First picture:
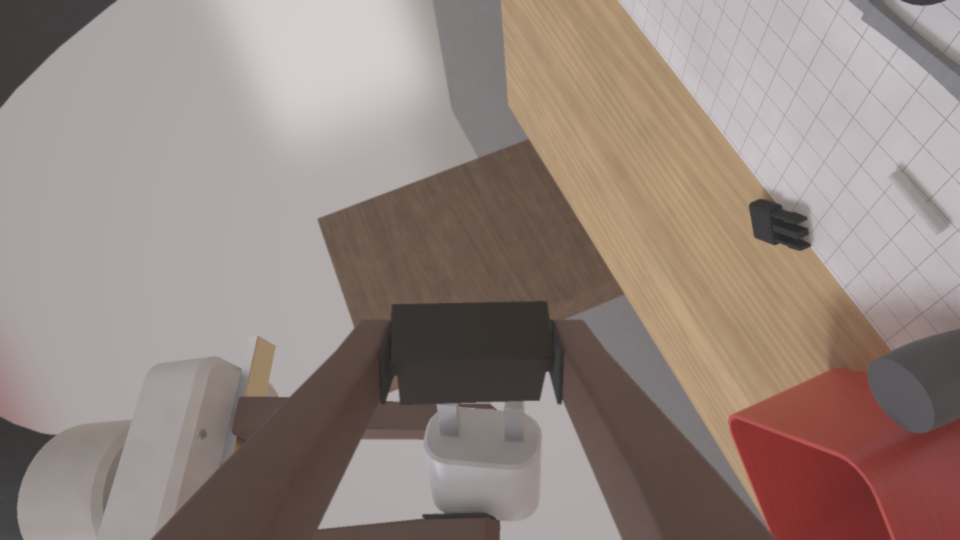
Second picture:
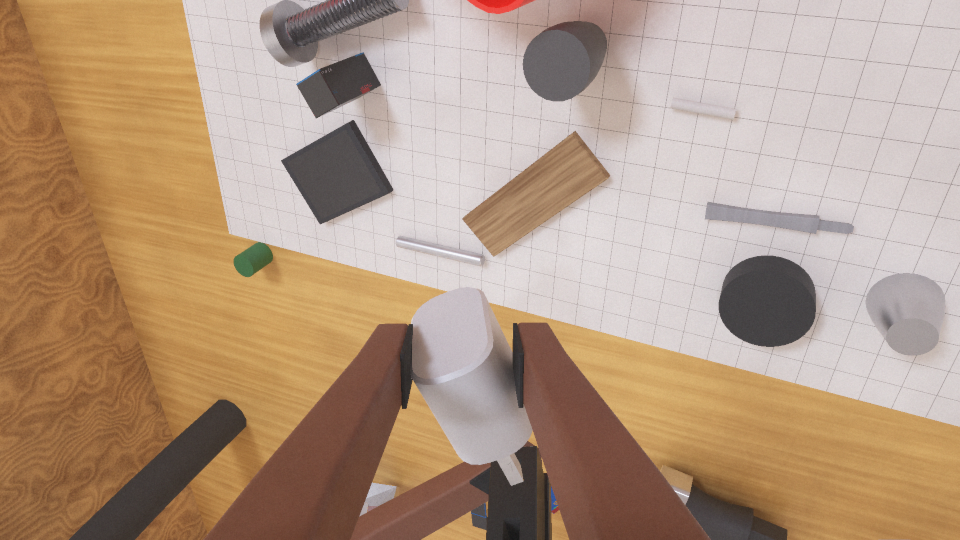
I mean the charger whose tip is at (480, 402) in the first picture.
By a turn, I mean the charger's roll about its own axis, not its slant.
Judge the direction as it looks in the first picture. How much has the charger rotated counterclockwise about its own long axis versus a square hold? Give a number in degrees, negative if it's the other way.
-4
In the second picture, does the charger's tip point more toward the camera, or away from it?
Away
